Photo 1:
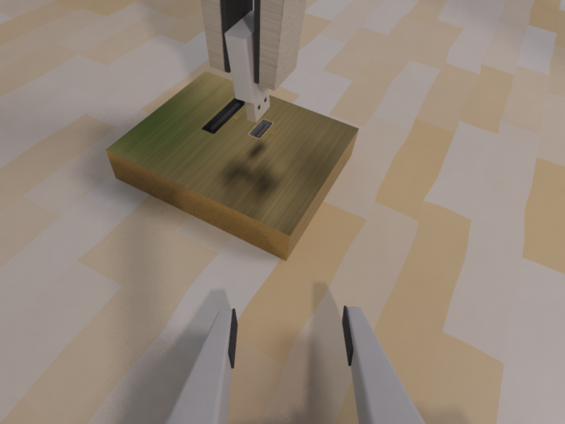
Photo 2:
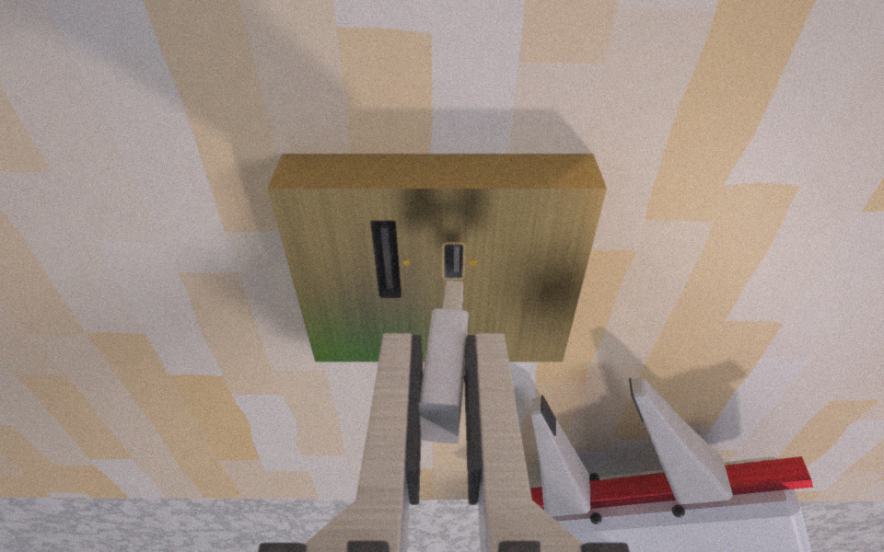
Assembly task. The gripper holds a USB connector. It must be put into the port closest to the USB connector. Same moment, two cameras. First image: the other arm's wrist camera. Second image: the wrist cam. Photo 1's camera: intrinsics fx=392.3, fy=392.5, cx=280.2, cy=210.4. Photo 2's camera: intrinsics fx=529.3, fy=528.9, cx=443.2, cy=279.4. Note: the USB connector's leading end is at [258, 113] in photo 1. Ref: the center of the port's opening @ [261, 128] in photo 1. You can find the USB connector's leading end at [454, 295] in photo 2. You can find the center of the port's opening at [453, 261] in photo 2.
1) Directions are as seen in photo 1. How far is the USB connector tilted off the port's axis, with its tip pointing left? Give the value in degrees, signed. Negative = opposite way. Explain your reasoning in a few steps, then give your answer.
Tip at [258, 113]
30 mm back along its center line: [251, 46]
If it were straight, that would be at [261, 45]
The difference has a component of 10.3 px left
At about 2.77 px/mm, that's 10.3 / 2.77 = 3.7 mm
Its back end leans asin(3.7 / 30) = 7° that way, so its tip points right
=> -7

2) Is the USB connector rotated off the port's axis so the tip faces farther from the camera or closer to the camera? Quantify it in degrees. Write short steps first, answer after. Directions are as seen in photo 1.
If it were straight, the USB connector would be seen about 53° from end-on
It's seen about 53° from end-on
Its back end leans 53 - 53 = 0°
=> 0 degrees

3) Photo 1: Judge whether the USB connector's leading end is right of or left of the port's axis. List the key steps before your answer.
Tip at [258, 113], port at [261, 128]
Gap along the axis ≈ 10.1 mm
Pushed straight in, it lands at [258, 132]
Its miss has a component of 3.0 px left
Scale that way ≈ 2.26 px/mm
Offset = 3.0 / 2.26 = 1.3 mm
=> Left

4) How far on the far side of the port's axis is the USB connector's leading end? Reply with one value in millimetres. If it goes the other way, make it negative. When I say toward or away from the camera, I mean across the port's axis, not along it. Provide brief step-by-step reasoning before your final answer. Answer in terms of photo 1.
Photo 1: tip at [258, 113], port at [261, 128]
Photo 2: tip at [454, 295], port at [453, 261]
Let g be the gap along the axis, d the offset away from photo 1's camera, and s the offset to the right in photo 1
s ≈ -1.3 mm
In photo 1 it looks 6.1 mm out along the axis: 0.78 g + 0.63 d = 6.1
In photo 2 it looks 9.0 mm out along the axis: 0.67 g - 0.67 d - 0.33 s = 9.0
Solving: g = 10.0 mm, d = -2.8 mm
=> -2.8
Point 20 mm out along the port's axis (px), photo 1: [263, 89]
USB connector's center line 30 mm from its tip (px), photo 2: [443, 392]
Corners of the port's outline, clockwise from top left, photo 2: [444, 244], [463, 244], [462, 278], [444, 278]
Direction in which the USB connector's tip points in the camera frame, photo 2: [0.10, -0.74, 0.66]
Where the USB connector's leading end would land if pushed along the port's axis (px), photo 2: [454, 269]
